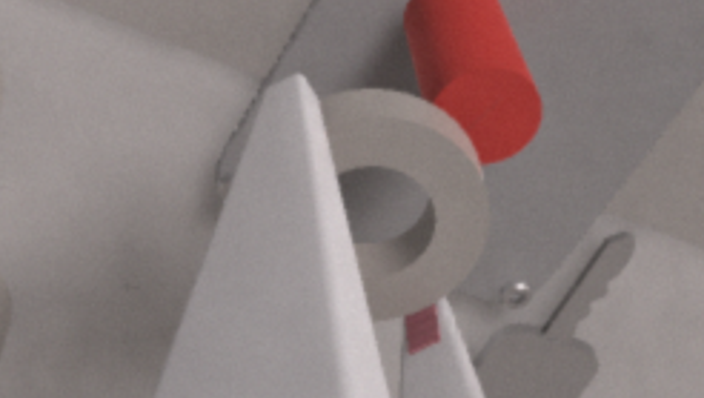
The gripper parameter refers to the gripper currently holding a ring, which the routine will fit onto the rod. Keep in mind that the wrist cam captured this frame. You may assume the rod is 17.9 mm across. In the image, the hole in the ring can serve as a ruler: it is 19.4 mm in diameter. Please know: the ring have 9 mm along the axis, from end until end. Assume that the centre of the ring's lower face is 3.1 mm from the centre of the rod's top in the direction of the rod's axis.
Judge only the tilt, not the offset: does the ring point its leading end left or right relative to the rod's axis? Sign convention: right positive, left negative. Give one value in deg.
1.6
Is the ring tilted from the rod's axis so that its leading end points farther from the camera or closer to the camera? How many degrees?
5.6° farther
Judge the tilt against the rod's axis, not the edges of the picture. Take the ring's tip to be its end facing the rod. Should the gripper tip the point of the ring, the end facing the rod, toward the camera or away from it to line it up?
Toward the camera
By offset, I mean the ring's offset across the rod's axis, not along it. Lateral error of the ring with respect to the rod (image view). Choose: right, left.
Left
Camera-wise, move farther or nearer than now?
Nearer
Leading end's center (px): (367, 191)
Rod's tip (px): (486, 117)
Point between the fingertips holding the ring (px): (362, 200)
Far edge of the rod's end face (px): (495, 162)
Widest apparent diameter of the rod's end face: 115 px
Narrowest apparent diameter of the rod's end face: 94 px
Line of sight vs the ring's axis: 32.4°
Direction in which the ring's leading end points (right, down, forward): [-0.10, -0.38, 0.92]
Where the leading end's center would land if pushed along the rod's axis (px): (365, 178)
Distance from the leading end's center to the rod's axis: 21 mm
